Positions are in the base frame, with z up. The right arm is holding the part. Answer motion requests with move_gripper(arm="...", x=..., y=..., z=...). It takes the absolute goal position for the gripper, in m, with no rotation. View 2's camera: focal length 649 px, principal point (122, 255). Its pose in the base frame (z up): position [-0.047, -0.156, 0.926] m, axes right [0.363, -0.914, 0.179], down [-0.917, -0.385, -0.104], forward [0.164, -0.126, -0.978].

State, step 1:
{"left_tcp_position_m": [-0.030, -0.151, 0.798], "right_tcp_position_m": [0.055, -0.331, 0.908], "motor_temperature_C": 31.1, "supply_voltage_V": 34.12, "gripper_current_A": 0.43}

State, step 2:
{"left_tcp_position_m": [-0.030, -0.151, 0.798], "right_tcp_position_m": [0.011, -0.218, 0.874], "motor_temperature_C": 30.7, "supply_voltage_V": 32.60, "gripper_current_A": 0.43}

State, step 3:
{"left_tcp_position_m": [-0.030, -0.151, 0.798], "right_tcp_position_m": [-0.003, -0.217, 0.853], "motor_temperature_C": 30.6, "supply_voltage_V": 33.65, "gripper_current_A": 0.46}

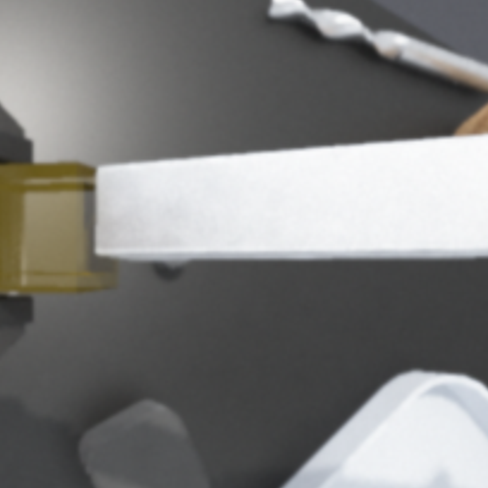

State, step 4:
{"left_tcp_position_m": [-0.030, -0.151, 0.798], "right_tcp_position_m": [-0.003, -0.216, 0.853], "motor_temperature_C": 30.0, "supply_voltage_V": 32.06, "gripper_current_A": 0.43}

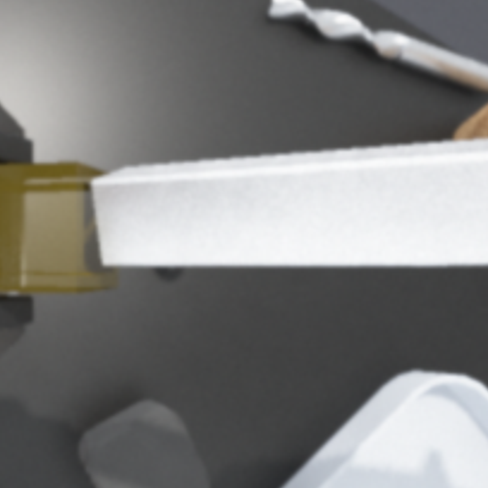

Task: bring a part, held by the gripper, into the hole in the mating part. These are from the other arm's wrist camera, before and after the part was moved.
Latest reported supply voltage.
32.06 V
